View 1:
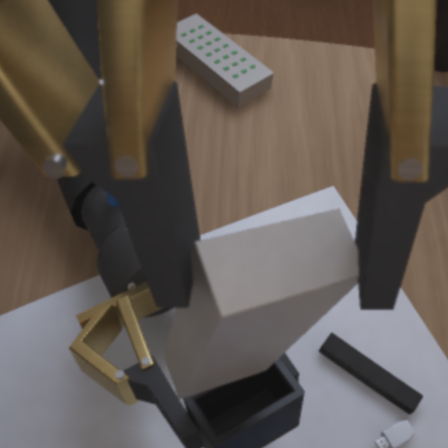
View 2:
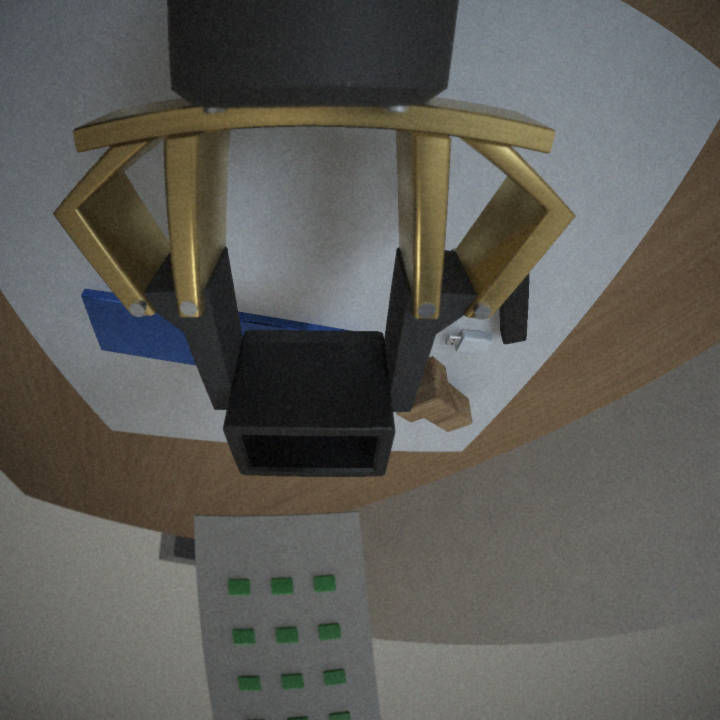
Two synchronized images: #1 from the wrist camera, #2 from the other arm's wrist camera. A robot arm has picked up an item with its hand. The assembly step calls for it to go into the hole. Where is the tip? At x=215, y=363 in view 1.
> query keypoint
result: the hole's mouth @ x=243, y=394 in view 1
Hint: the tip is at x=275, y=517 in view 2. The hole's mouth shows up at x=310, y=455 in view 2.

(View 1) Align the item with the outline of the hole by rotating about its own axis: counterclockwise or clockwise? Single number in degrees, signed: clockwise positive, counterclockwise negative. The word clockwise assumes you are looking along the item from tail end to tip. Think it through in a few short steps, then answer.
Across its tip, its midline runs from x=207, y=342 to x=223, y=384
Matched to the hole, that would run from x=204, y=344 to x=226, y=383
So it's rolled about 9° clockwise
Final answer: -9
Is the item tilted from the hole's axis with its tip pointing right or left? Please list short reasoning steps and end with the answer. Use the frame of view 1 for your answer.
Tip at x=215, y=363
50 mm back along its center line: x=237, y=329
If it were straight, that would be at x=205, y=296
The difference has a component of 28.9 px right
At about 2.95 px/mm, that's 28.9 / 2.95 = 9.8 mm
Its tail end leans asin(9.8 / 50) = 11° that way, so its tip points left
Final answer: left
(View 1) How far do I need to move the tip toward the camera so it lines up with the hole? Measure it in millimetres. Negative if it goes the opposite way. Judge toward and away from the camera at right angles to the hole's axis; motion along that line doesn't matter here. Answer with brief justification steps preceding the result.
View 1: tip at x=215, y=363, hole at x=243, y=394
View 2: tip at x=275, y=517, hole at x=310, y=455
Let g be the gap along the axis, d the offset away from view 1's camera, and s the offset to the right in view 1
s ≈ -10.9 mm
In view 1 it looks 13.5 mm out along the axis: 0.41 g + 0.91 d + 0.05 s = 13.5
In view 2 it looks 16.5 mm out along the axis: 0.86 g - 0.47 d + 0.19 s = 16.5
Solving: g = 24.1 mm, d = 4.6 mm
Final answer: 4.6
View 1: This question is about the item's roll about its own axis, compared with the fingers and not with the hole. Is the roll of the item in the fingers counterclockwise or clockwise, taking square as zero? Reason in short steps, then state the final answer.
Across its tip, its midline runs from x=207, y=342 to x=223, y=384
Square in the fingers, that would run from x=216, y=342 to x=213, y=385
So it's rolled about 24° counterclockwise
Final answer: counterclockwise
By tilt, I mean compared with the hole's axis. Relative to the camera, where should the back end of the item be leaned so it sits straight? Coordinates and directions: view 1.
Away from the camera
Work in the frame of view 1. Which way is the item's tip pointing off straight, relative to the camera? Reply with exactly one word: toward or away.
away
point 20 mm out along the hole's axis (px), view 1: x=242, y=375
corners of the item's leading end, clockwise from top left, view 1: x=163, y=356, x=249, y=329, x=265, y=370, x=178, y=399
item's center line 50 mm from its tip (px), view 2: x=293, y=699
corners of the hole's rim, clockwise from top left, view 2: x=239, y=436, x=378, y=438, x=372, y=470, x=251, y=469
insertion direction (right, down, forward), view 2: [-0.05, -0.72, 0.69]
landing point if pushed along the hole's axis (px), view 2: x=281, y=439
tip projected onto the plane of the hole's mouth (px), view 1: x=218, y=387
